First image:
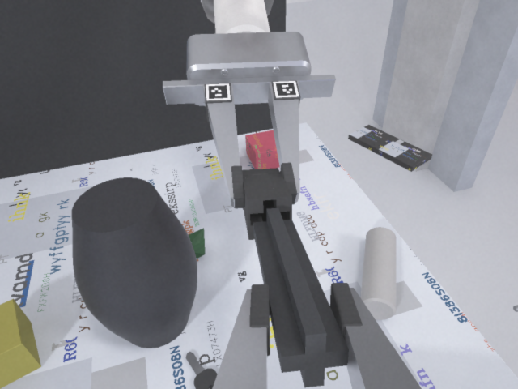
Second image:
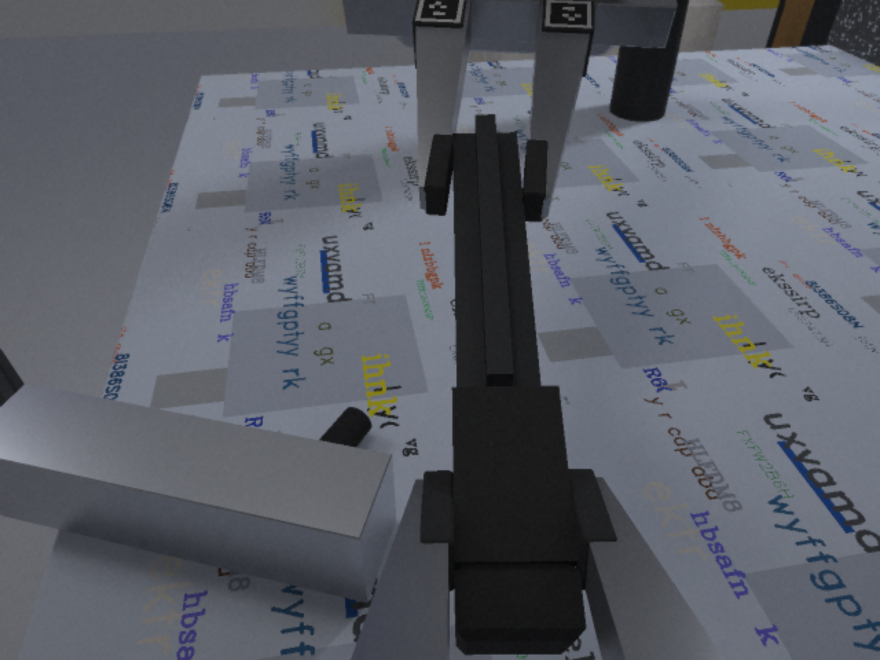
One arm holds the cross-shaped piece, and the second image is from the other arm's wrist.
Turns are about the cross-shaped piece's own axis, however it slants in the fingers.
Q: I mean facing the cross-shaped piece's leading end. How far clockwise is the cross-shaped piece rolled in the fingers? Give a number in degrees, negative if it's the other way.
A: 0

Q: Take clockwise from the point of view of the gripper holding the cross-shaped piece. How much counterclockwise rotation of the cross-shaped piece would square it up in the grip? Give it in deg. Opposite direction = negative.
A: 0
